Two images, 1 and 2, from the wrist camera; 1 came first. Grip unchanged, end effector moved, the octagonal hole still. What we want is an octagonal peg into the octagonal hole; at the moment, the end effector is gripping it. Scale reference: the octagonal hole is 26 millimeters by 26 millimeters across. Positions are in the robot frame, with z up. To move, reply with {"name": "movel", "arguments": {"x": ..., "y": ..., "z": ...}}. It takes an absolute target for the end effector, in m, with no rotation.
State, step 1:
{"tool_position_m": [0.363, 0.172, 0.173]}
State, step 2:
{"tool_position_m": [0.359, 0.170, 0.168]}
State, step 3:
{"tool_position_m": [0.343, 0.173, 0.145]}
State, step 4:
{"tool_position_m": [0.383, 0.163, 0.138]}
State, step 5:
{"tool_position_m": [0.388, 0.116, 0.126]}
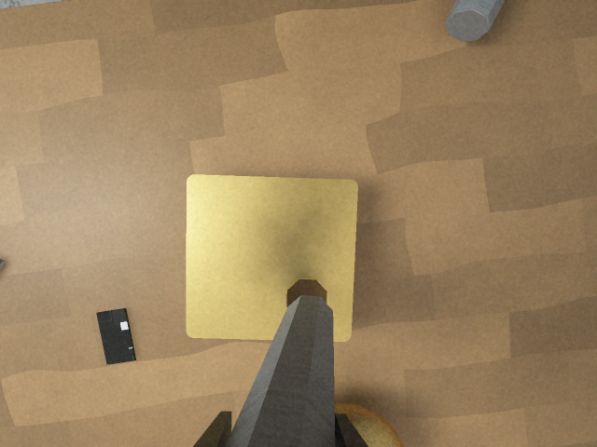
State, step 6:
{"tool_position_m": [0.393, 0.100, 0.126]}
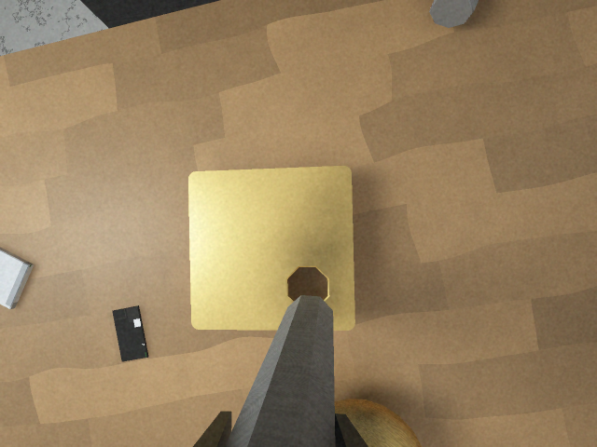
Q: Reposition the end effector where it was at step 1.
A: {"name": "movel", "arguments": {"x": 0.363, "y": 0.172, "z": 0.173}}
